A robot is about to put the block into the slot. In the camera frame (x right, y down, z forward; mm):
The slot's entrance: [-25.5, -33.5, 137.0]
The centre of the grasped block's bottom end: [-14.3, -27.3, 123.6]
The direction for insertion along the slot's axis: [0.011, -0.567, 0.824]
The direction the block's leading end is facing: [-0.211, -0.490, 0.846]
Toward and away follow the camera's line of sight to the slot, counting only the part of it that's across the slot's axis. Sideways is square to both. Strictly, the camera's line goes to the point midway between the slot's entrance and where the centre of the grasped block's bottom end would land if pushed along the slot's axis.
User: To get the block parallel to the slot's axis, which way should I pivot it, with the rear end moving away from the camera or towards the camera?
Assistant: Away

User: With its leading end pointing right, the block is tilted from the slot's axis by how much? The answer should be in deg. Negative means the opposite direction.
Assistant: -10.0

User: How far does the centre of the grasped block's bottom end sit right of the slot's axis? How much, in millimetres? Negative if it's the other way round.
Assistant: 9.4

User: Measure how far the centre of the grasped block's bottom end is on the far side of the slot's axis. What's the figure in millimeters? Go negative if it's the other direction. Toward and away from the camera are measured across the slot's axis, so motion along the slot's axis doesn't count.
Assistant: -6.8
